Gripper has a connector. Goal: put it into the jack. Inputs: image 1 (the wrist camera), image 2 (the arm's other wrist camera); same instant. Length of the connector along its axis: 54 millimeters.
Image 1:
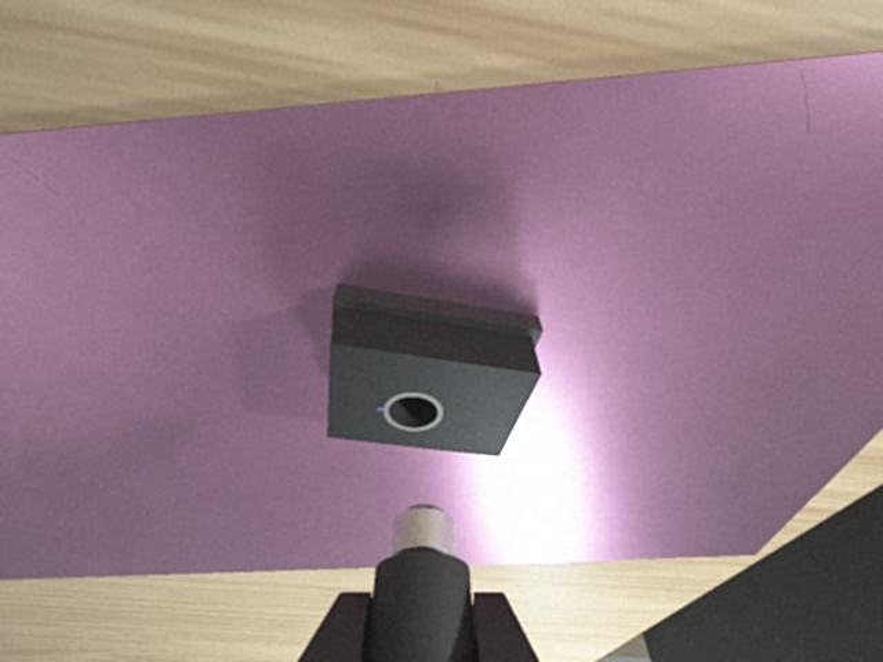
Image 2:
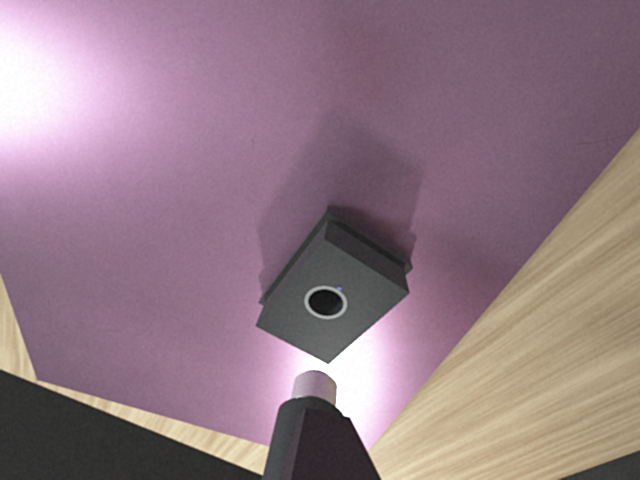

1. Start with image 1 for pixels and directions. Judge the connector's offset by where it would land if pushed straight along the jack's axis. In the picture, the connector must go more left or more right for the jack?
More left

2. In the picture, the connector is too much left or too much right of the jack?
Too much right

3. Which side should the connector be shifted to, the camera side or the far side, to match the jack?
The far side, 2.4 mm.

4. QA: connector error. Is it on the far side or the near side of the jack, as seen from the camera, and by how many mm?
Near side, 2.4 mm

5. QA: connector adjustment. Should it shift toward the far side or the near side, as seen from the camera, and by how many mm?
Far side, 2.4 mm
